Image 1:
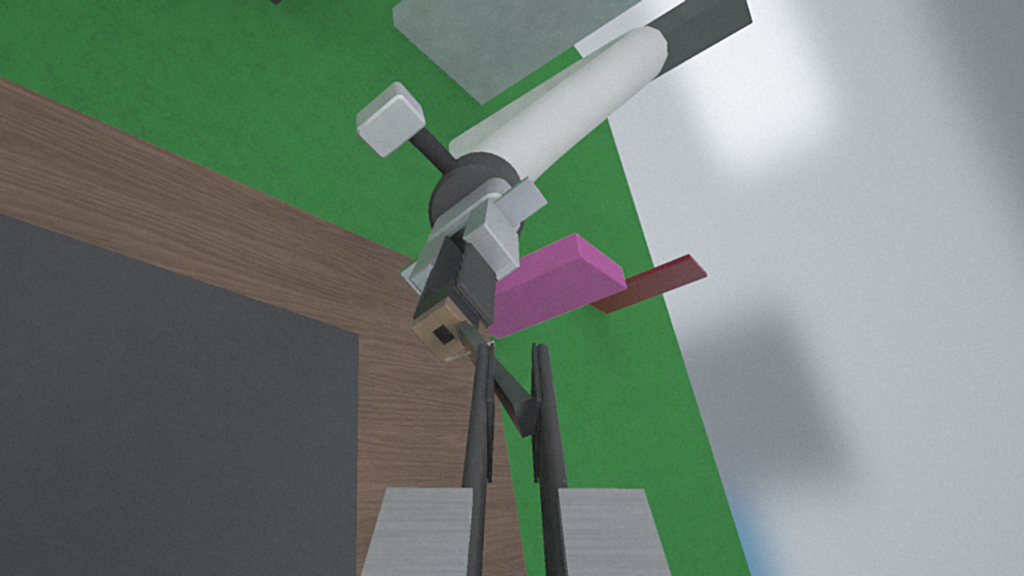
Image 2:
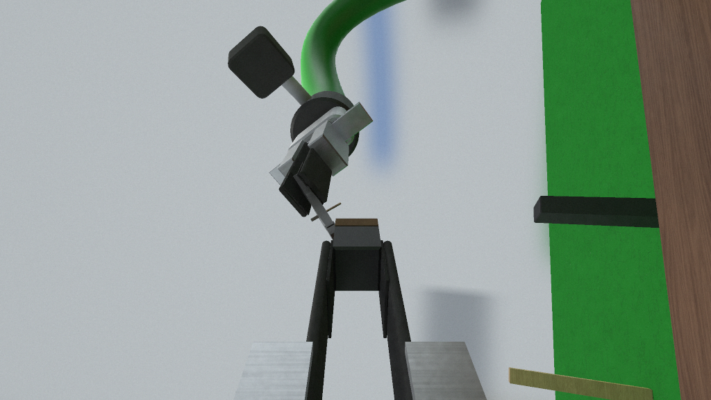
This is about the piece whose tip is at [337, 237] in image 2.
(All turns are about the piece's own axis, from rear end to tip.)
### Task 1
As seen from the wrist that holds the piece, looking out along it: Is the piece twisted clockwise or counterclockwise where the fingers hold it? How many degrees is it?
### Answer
Counterclockwise, 15°
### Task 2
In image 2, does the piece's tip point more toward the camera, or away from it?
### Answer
Toward
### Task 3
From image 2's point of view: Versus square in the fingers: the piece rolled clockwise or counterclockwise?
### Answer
Clockwise
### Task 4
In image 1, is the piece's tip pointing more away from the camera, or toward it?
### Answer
Away
